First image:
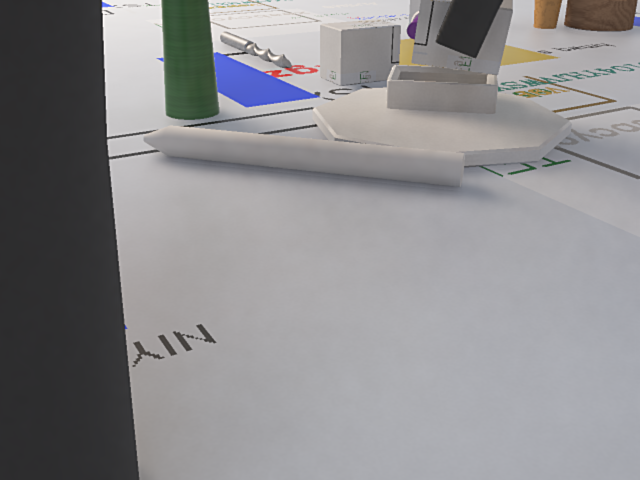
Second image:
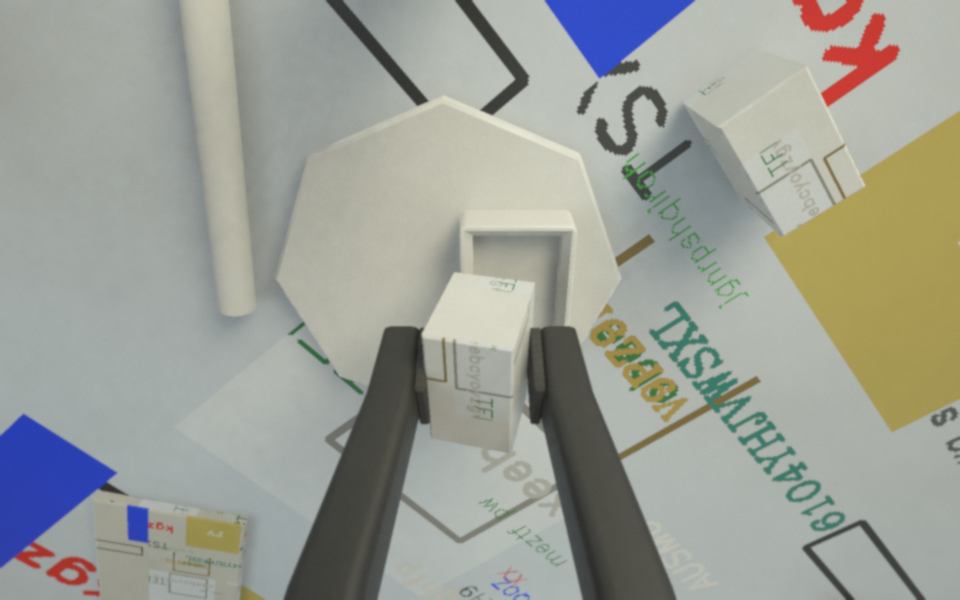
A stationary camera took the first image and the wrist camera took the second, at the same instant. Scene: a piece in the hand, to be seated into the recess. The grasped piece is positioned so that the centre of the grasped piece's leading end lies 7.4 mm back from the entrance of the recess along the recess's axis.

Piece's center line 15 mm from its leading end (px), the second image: (479, 368)
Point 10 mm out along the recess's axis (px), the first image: (445, 48)
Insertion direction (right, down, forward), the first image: [0.00, 0.91, 0.42]
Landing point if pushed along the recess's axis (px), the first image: (453, 78)
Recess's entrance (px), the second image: (515, 300)
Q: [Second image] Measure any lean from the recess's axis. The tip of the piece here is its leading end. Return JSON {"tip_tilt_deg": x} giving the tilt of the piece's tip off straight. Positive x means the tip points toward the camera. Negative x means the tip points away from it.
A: {"tip_tilt_deg": 4.7}
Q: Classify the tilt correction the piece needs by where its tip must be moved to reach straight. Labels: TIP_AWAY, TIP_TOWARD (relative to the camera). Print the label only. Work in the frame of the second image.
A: TIP_AWAY
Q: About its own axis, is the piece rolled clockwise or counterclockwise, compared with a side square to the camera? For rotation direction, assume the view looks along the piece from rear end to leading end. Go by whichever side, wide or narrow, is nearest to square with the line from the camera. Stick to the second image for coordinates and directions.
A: Counterclockwise
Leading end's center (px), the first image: (455, 58)
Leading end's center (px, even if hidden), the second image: (494, 329)
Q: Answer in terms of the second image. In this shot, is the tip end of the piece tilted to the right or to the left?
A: It's tilted to the right.
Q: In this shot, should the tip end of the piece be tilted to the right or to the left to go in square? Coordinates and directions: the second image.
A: It should be tilted to the left.
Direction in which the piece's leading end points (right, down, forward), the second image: [0.24, -0.57, 0.79]
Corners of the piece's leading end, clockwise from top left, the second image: (456, 273), (533, 282), (528, 379), (460, 368)
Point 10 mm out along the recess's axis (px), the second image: (518, 320)
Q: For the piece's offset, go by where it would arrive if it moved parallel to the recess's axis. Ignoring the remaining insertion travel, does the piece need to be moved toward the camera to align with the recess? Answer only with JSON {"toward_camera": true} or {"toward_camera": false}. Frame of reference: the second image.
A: {"toward_camera": true}
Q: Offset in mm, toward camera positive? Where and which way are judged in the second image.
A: -3.6 mm
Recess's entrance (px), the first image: (443, 74)
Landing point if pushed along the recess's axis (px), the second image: (493, 313)
